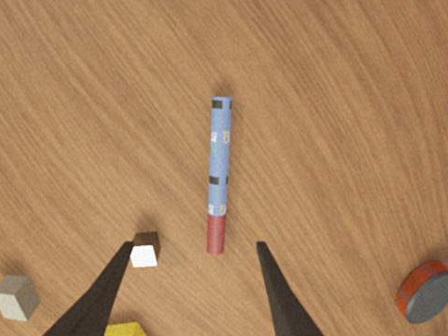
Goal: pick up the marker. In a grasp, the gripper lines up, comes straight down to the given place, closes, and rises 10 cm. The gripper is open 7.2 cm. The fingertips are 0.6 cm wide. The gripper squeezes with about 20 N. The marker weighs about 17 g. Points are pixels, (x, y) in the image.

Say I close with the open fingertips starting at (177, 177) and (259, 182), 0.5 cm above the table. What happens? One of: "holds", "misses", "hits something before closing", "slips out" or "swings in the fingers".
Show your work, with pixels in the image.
Way in: clear.
The fingers overlap it by 1.1 cm from their tips.
Width at the pads: 1.5 cm
Once gripped, the pads press on it head-on.
Weight: about 17 g
Center of mass: (218, 180), 0.0 cm horizontally from the middle of where it's gripped
The pads can hold that.
Answer: holds
